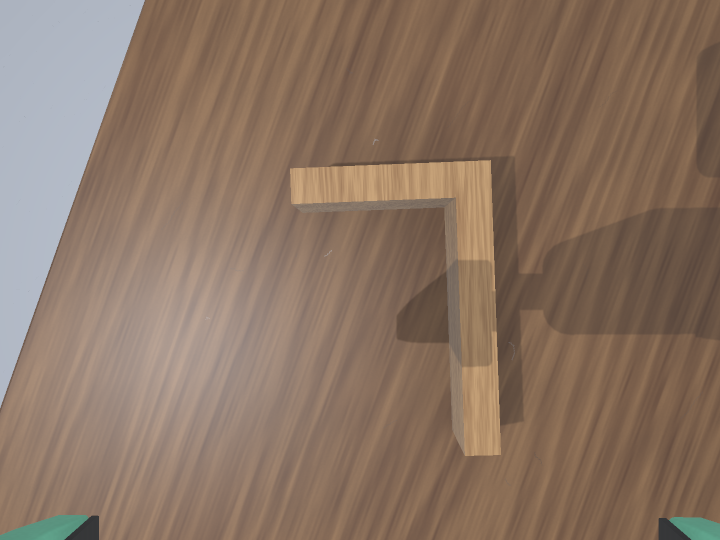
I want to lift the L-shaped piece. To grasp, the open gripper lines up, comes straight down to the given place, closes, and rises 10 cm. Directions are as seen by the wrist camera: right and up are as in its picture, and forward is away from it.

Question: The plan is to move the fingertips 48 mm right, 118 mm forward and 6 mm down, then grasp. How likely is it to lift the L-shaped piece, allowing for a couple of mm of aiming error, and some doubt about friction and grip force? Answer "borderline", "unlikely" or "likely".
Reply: likely

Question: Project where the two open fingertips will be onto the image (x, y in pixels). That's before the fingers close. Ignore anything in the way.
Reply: (357, 405) and (609, 404)

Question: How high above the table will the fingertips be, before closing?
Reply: 25 mm

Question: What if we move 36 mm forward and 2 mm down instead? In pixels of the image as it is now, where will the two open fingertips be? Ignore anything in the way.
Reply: (169, 471) and (575, 472)
